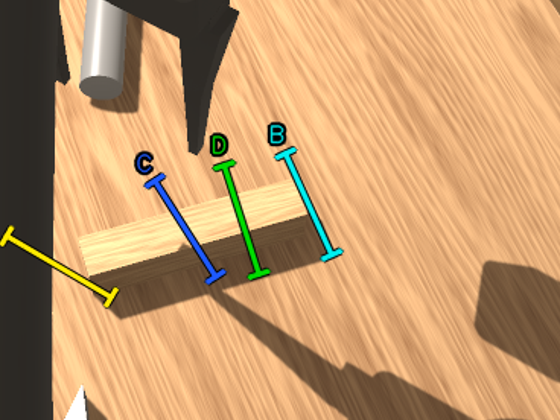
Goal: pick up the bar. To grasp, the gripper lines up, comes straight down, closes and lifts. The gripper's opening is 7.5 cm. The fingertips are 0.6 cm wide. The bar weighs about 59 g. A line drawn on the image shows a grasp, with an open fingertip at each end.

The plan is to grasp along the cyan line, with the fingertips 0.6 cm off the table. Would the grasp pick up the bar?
No
